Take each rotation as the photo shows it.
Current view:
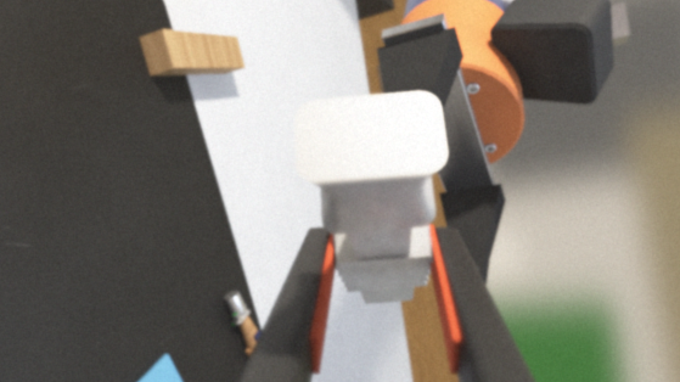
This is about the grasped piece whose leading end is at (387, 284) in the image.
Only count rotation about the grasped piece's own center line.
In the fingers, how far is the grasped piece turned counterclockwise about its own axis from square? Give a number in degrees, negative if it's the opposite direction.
4.2
